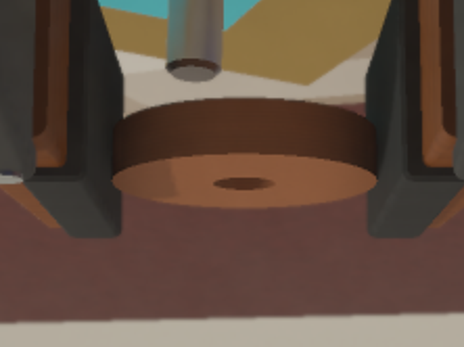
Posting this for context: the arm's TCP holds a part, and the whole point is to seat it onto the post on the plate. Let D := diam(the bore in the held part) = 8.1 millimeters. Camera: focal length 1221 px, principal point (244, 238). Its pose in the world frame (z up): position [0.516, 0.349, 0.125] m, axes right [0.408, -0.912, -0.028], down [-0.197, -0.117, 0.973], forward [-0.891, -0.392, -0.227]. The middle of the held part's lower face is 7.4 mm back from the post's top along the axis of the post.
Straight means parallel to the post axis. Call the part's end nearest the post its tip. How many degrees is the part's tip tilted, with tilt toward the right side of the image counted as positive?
-2°

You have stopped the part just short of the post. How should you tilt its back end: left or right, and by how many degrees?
Left, 2°

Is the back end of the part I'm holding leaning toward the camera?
No.

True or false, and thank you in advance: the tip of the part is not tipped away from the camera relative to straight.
True

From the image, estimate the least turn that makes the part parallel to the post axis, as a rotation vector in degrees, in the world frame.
[-3, 3, 0]

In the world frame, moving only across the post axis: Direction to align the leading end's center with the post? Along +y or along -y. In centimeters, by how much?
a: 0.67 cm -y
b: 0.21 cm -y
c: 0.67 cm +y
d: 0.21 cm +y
c

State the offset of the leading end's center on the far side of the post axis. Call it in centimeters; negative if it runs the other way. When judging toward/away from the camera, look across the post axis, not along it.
+0.08

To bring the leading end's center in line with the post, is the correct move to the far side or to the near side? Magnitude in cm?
Near side, 0.08 cm

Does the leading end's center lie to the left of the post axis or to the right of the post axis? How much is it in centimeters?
Right, 0.69 cm

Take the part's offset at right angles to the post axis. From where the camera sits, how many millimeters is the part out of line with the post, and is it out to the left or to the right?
6.9 mm, to the right

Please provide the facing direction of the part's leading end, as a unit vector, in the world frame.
[0.05, 0.05, -1.00]

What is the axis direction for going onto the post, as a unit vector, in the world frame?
[0.00, 0.00, -1.00]

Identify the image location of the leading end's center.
(244, 132)

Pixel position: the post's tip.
(193, 74)

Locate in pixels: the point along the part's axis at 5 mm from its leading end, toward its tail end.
(244, 169)

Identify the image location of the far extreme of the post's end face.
(193, 82)

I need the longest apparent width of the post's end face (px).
45 px

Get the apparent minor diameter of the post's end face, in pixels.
16 px

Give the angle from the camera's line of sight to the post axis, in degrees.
69°

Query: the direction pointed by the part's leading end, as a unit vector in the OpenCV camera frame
[0.00, -0.99, 0.16]

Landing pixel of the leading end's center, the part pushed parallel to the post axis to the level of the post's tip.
(246, 78)

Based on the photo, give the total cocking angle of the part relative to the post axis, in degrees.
4°
